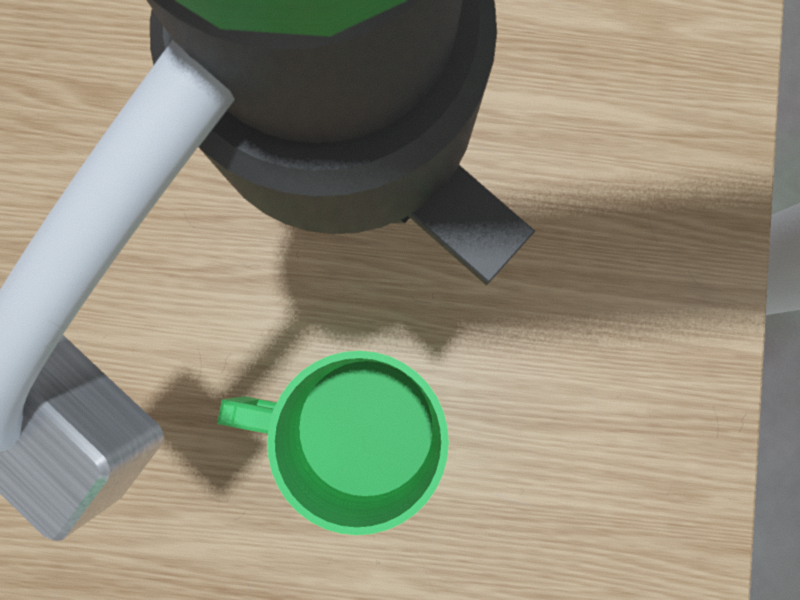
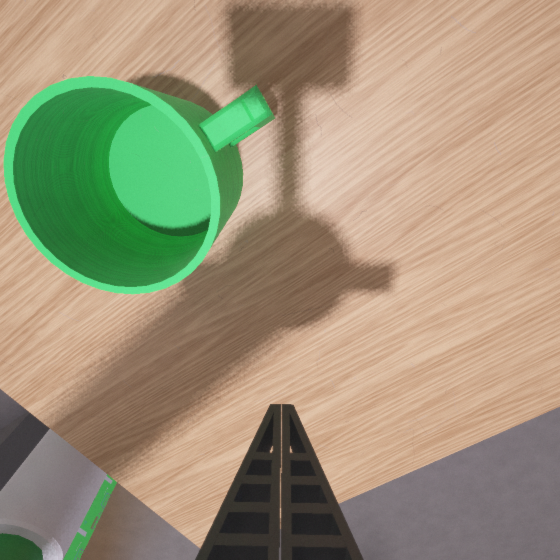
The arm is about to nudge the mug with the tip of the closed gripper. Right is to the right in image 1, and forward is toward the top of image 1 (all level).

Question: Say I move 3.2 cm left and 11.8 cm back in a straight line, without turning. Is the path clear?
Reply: Yes.
